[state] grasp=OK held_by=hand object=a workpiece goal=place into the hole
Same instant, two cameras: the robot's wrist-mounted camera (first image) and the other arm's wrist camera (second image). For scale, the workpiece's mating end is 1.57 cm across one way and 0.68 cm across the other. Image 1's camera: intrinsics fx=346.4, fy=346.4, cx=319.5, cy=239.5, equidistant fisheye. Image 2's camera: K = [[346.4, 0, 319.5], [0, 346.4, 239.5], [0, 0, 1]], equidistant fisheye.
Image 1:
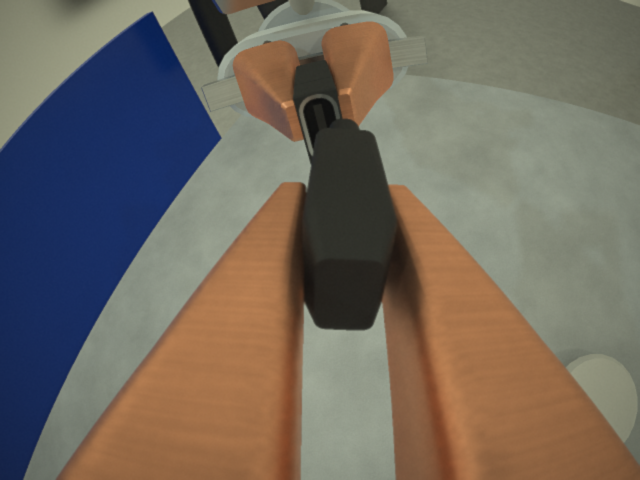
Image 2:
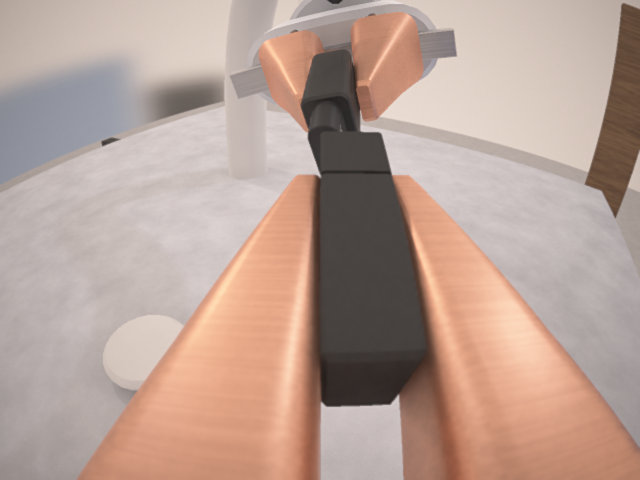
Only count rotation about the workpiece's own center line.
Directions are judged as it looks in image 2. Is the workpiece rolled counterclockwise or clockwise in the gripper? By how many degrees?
0 degrees
